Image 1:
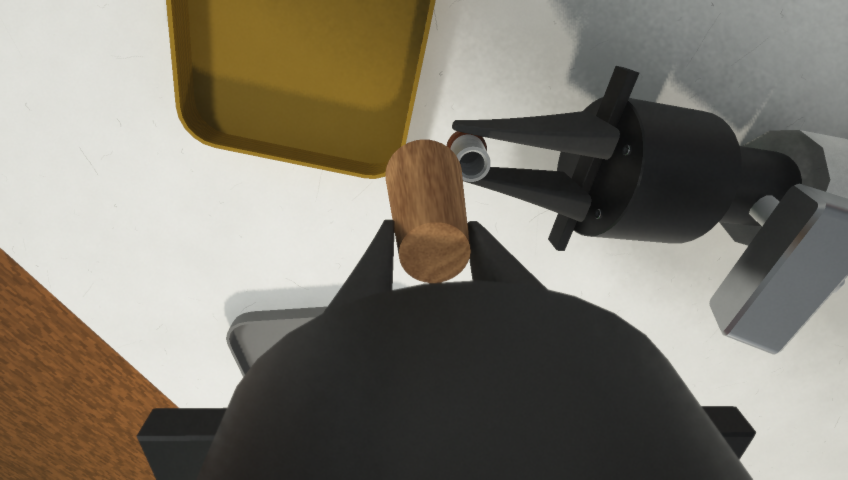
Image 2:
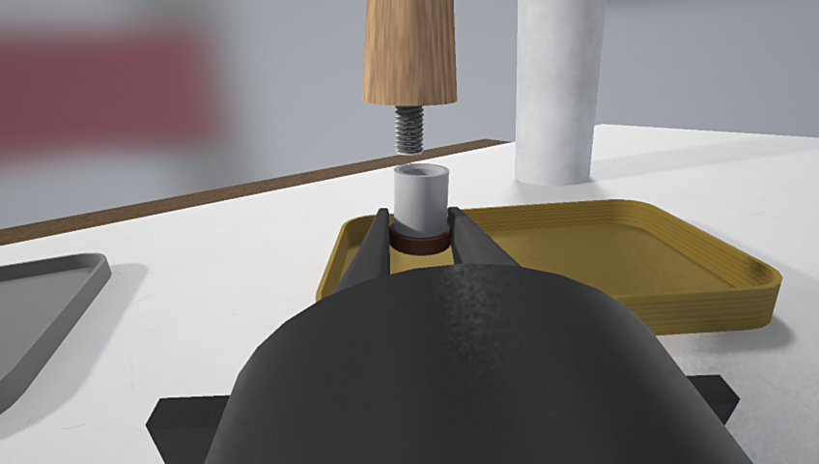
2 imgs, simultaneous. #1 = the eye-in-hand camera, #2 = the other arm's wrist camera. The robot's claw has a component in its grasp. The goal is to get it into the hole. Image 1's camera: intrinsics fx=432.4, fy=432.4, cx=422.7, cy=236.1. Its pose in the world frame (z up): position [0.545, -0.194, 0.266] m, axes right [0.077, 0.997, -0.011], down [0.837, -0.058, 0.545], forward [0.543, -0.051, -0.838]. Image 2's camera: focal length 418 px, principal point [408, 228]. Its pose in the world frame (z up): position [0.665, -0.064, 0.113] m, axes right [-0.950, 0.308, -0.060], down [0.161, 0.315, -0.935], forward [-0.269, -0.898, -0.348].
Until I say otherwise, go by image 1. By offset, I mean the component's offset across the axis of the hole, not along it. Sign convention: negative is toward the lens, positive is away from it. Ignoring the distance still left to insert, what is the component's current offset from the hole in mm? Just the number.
-7.2
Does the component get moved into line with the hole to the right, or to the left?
right
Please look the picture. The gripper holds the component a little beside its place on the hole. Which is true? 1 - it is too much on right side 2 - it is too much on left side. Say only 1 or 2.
2
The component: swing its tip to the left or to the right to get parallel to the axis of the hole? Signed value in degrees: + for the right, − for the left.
0.9
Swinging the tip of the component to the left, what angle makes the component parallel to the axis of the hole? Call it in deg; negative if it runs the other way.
-0.9
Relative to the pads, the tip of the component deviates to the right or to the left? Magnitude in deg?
left, 1.1 degrees
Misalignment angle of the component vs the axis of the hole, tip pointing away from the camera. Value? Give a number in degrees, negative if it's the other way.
-0.6
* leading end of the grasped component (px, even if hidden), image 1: [421, 161]
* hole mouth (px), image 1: [472, 164]
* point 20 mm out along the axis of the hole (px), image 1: [478, 181]
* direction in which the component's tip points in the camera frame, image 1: [-0.05, -0.50, 0.86]
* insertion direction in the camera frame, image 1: [-0.03, -0.49, 0.87]
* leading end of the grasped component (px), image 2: [409, 152]
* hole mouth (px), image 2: [421, 169]
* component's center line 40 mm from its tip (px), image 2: [410, 24]
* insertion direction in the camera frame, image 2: [-0.01, 0.93, 0.38]
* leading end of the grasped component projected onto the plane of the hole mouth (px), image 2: [409, 153]
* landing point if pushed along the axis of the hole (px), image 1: [421, 161]
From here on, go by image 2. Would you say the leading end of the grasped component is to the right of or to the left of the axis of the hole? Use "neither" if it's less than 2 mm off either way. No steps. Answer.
left
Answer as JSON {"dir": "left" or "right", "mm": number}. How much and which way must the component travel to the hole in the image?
{"dir": "right", "mm": 4.0}
